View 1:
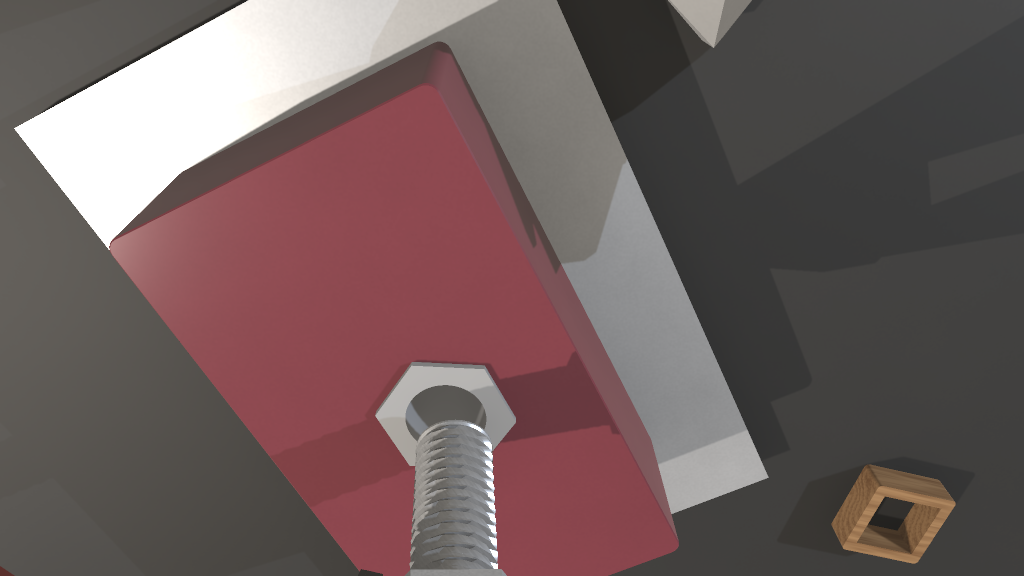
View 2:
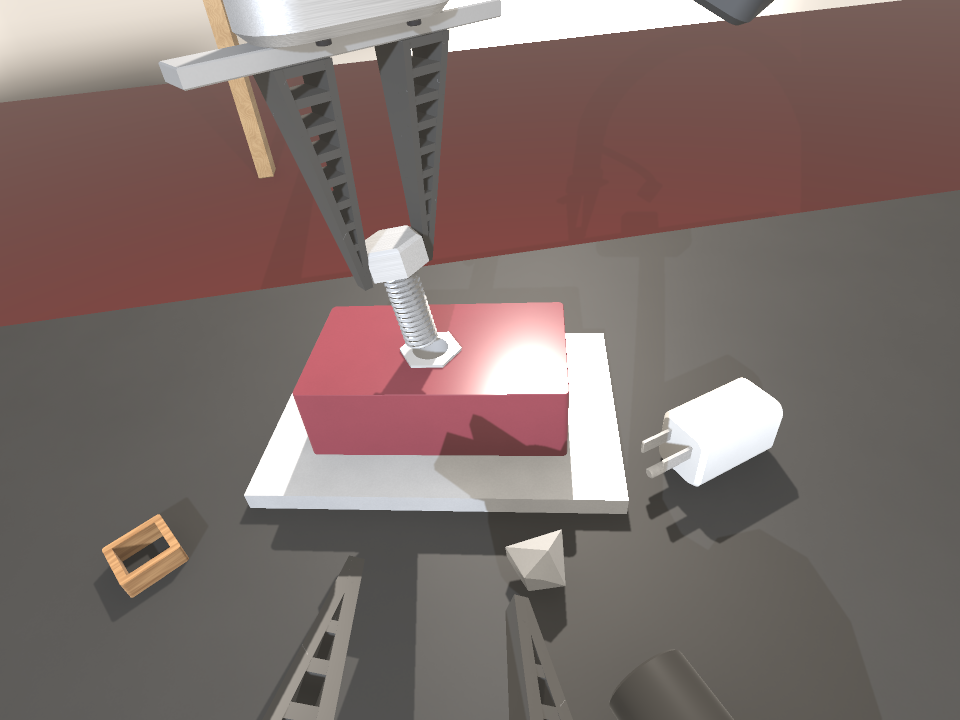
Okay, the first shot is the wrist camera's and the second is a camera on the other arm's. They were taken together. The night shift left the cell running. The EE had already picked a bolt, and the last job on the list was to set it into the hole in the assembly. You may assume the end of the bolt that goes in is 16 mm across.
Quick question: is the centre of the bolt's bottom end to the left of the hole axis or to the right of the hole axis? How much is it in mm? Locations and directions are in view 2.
Left, 3.1 mm
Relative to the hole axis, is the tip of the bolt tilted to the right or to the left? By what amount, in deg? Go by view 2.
Right, 8°
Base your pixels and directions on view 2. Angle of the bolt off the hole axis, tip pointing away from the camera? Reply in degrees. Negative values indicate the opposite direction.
-4
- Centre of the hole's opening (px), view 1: (445, 419)
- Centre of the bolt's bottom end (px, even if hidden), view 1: (454, 445)
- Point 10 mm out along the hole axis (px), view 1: (443, 448)
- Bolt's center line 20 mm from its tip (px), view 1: (454, 524)
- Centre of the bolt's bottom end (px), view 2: (422, 339)
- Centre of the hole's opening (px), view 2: (430, 348)
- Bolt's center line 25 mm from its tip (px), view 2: (406, 293)
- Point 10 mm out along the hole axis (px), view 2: (427, 330)
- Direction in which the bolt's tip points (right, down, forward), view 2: [0.22, 0.79, 0.58]
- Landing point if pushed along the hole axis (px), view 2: (423, 348)
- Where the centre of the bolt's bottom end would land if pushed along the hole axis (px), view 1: (455, 428)
